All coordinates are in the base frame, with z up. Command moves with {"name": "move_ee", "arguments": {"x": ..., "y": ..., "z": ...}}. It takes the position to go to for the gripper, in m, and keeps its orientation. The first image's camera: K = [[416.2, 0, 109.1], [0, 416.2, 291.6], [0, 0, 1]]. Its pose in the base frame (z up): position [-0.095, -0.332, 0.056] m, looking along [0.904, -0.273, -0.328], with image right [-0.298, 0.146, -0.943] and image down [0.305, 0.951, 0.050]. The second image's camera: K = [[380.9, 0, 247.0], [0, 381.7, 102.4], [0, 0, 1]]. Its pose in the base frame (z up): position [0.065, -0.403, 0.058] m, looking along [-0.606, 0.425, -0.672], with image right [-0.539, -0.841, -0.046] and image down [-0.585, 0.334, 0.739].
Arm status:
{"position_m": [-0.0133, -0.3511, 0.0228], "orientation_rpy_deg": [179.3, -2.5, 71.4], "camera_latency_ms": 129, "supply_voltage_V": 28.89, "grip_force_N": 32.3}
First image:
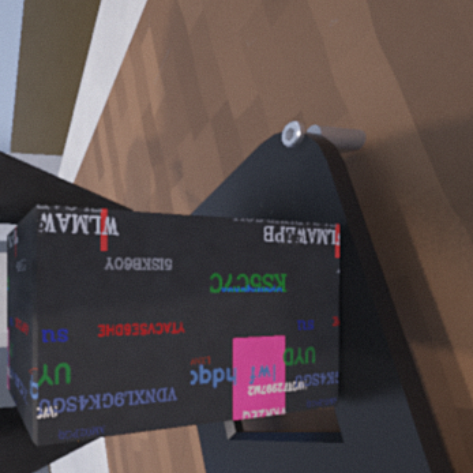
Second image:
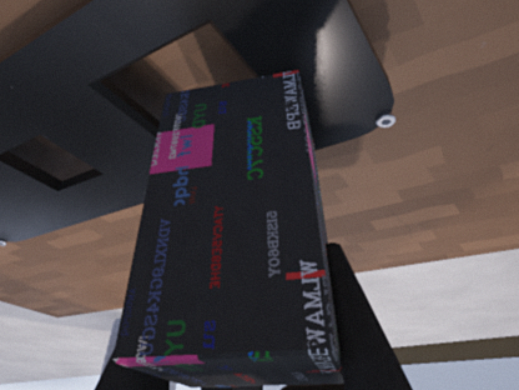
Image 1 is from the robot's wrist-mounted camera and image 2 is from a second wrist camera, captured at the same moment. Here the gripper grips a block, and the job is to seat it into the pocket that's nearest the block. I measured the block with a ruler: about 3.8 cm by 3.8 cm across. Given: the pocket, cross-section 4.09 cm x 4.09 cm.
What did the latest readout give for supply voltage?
28.89 V
